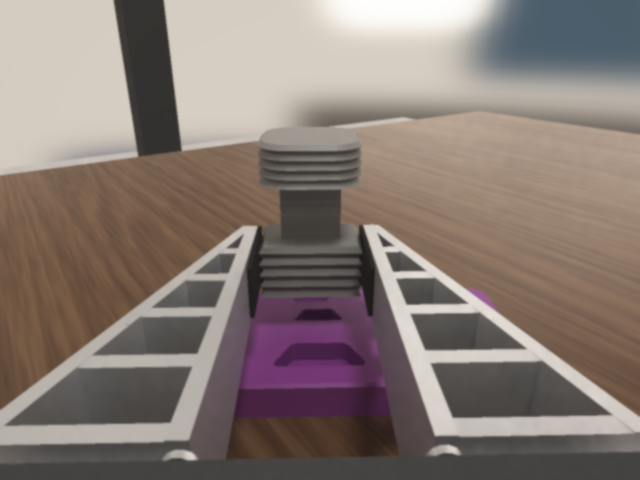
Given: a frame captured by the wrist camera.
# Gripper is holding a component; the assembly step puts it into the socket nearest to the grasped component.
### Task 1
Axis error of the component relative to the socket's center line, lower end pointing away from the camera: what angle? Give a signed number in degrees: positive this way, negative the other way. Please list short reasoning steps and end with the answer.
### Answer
If it were straight, the component would be seen about 59° from end-on
It's seen about 59° from end-on
Its tail end leans 59 - 59 = 0°
Final answer: 0
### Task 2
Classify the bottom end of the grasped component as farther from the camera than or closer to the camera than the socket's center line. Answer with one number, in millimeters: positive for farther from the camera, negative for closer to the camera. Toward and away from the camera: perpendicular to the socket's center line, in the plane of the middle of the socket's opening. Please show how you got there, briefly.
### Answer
Lower end at (311, 298), socket at (318, 314)
Gap along the axis ≈ 6.1 mm
Pushed straight in, it lands at (311, 313)
Its miss has a component of 0.9 px farther from the camera
Scale that way ≈ 1.56 px/mm
Offset = 0.9 / 1.56 = 0.6 mm
Final answer: 0.6
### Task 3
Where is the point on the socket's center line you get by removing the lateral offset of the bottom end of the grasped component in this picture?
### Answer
(318, 299)
